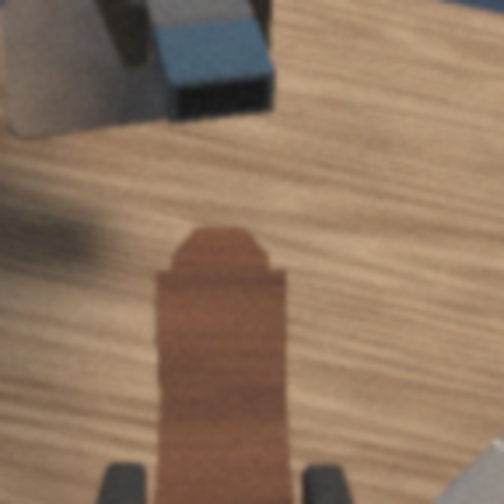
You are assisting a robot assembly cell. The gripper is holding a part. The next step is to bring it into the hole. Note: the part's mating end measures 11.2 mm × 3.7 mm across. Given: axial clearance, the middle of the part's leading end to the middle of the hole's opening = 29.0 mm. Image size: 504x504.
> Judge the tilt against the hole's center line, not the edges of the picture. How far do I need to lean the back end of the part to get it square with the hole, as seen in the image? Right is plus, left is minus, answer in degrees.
11°
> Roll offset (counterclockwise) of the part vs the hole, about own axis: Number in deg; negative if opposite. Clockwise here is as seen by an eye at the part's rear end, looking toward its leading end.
0
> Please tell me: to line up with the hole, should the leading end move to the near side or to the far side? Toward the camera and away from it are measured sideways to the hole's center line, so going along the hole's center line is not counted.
far side
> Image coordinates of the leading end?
(219, 233)
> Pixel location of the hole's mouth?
(222, 98)
